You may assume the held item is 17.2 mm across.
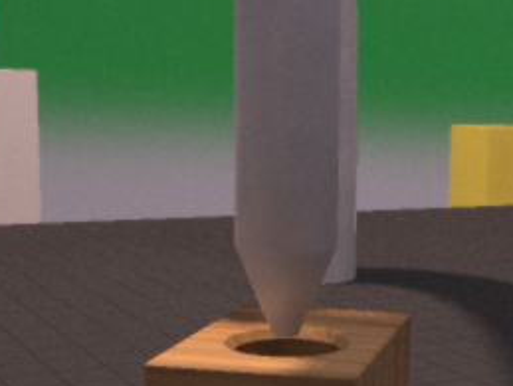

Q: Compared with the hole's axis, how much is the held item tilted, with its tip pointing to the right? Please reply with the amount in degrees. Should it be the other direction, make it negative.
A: 0
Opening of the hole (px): [287, 342]
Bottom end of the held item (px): [285, 334]
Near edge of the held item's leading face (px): [285, 337]
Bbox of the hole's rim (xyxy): [232, 330, 340, 354]
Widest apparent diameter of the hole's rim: 108 px
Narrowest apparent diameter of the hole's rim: 25 px
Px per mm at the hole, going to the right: 5.9
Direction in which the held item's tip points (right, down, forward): [-0.03, 0.98, 0.17]
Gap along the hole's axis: 1.3 mm
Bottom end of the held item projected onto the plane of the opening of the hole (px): [285, 342]
